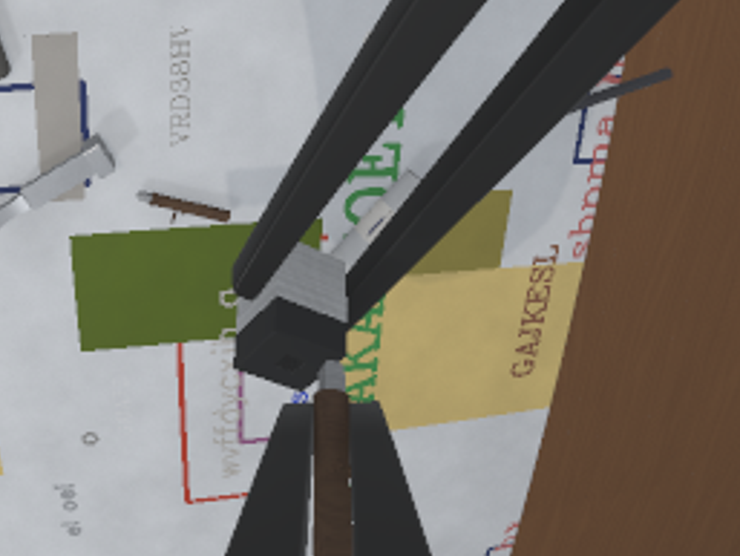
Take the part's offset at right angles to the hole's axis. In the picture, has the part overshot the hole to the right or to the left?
It has overshot to the right.

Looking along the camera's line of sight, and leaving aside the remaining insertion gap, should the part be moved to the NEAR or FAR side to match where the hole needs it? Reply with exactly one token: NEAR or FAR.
FAR

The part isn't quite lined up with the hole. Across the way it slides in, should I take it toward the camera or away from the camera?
away
